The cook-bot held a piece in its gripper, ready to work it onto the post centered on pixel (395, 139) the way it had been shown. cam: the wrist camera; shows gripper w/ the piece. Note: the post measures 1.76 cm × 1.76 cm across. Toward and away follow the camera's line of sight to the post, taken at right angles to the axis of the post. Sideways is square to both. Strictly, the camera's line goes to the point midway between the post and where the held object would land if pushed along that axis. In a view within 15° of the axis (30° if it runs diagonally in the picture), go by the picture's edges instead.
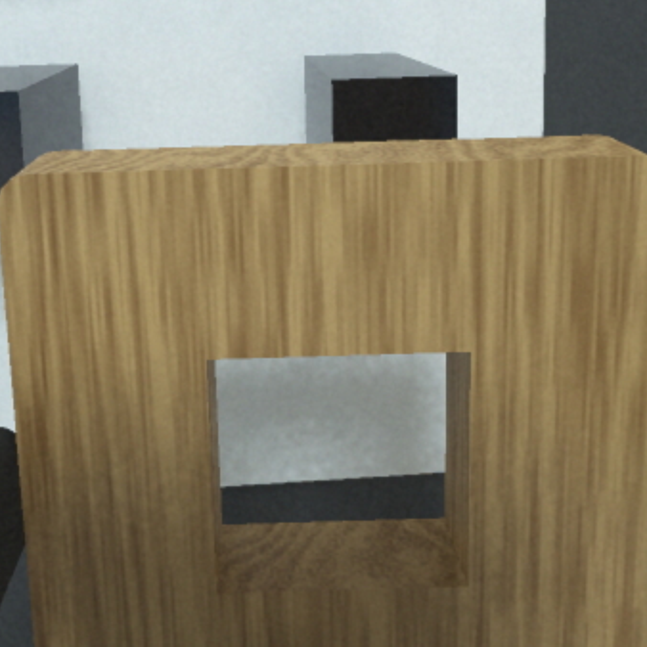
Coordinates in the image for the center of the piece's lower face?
[331, 418]

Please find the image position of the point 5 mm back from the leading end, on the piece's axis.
[336, 452]

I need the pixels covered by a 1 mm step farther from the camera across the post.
6.9

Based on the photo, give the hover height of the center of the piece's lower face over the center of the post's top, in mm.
28

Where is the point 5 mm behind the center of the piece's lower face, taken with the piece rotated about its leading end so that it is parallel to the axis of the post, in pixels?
[339, 450]

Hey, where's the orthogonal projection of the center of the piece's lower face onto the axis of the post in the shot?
[462, 199]

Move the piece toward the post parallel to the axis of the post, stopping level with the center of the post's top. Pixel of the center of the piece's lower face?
[303, 297]

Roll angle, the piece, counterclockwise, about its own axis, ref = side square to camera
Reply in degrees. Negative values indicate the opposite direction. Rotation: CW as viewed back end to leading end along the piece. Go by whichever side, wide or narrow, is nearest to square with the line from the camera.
-7.0

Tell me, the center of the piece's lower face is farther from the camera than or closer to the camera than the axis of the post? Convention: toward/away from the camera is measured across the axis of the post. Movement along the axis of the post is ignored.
farther

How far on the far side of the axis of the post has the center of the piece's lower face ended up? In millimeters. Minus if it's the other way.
+14

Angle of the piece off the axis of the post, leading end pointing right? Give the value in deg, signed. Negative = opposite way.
+3.1

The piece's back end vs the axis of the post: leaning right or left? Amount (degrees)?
3.1° left
